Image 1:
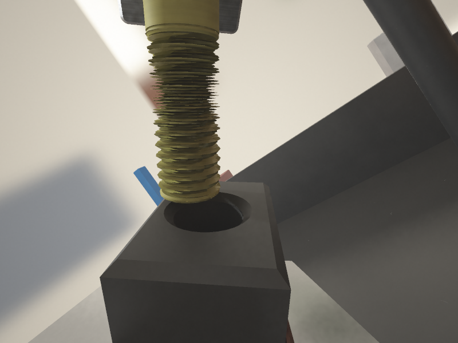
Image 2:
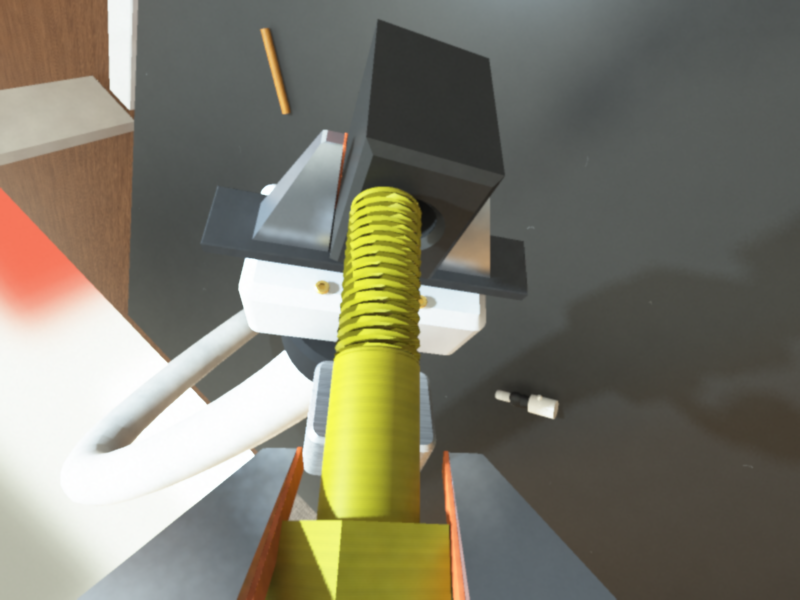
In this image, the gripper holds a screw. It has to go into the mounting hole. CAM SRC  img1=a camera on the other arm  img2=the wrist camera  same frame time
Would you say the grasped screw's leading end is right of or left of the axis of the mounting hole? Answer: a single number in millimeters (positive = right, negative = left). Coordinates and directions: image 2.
-3.9
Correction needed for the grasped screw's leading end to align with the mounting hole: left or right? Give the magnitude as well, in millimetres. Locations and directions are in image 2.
3.9 mm right
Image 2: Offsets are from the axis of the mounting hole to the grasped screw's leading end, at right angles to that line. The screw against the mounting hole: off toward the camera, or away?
toward the camera
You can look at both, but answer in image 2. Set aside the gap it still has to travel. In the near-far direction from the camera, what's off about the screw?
It's too near the camera.
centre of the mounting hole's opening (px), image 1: (208, 208)
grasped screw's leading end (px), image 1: (190, 191)
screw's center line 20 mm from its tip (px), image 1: (186, 113)
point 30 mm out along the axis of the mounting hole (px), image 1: (205, 73)
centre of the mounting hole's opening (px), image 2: (402, 227)
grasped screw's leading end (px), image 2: (385, 210)
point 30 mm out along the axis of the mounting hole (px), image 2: (398, 341)
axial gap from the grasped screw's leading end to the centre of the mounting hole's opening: 1.6 mm
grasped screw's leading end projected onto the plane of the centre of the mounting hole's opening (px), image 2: (386, 205)
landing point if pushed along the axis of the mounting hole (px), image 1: (190, 197)
